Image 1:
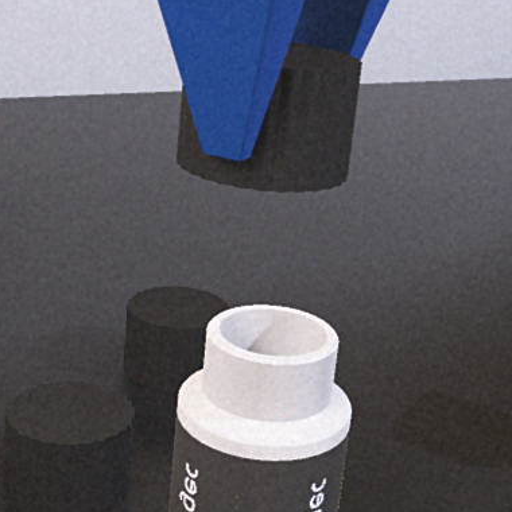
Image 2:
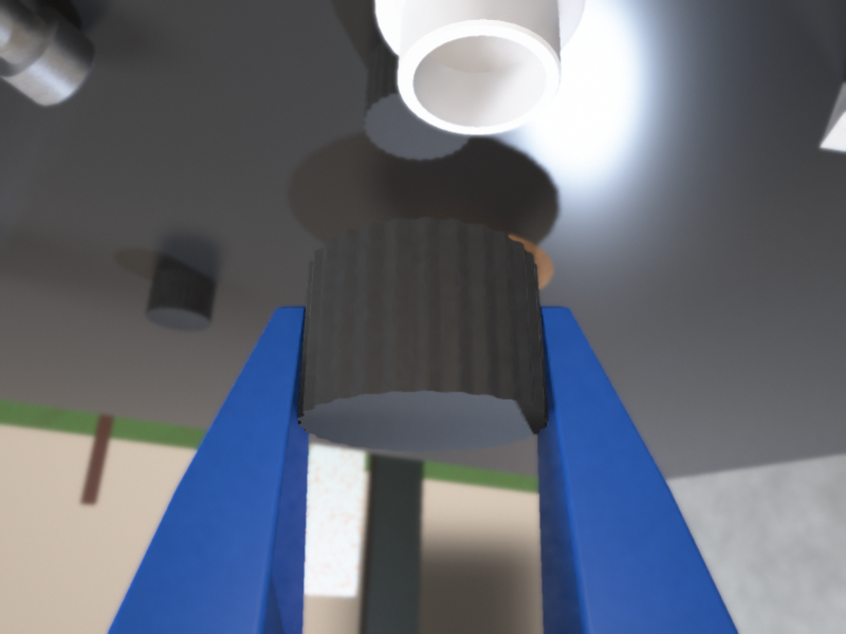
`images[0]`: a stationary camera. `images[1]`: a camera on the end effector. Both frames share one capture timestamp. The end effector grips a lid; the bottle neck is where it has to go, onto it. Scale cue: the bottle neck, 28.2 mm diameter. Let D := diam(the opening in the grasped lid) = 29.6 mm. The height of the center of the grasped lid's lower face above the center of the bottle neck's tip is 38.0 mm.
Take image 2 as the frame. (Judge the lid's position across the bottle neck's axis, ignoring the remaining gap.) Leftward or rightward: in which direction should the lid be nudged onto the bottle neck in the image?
Rightward
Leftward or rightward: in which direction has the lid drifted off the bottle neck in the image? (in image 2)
Leftward
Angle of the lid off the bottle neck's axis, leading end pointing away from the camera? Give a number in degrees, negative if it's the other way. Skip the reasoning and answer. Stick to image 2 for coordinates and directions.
1
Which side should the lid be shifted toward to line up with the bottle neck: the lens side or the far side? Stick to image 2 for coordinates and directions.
the far side
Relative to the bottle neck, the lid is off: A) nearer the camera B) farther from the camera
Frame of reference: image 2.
A
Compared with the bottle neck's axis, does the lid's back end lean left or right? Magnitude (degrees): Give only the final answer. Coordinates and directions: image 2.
right, 2°
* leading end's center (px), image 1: (262, 167)
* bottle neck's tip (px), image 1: (273, 331)
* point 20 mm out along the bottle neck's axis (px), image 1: (283, 244)
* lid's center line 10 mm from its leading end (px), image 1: (267, 117)
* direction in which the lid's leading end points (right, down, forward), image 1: [-0.12, 0.95, 0.29]
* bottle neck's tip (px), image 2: (479, 85)
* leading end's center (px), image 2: (423, 276)
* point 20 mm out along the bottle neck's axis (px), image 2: (478, 184)
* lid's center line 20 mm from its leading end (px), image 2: (423, 406)
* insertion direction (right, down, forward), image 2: [0.03, -0.93, 0.38]
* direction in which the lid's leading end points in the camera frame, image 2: [0.00, -0.92, 0.39]
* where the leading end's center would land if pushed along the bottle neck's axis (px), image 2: (430, 73)
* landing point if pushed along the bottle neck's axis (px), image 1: (244, 342)
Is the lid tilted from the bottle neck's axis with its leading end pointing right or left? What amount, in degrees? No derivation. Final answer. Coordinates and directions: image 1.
0°
